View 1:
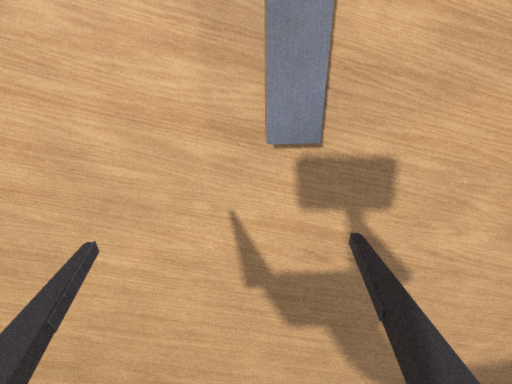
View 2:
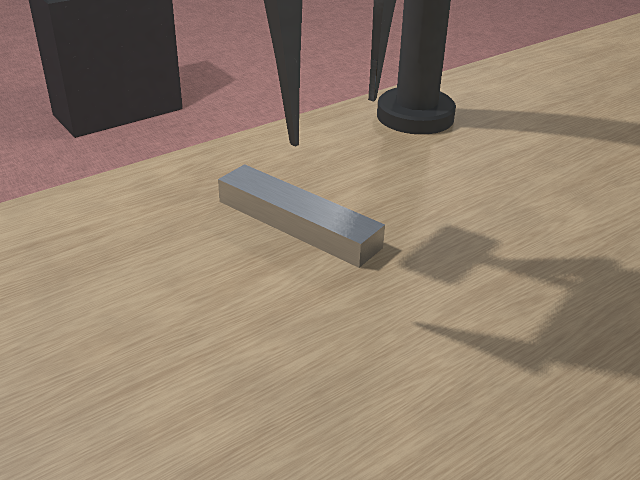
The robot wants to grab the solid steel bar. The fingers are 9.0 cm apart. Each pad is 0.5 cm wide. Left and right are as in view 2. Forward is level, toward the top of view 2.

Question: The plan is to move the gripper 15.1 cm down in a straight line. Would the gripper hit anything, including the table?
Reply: Yes.
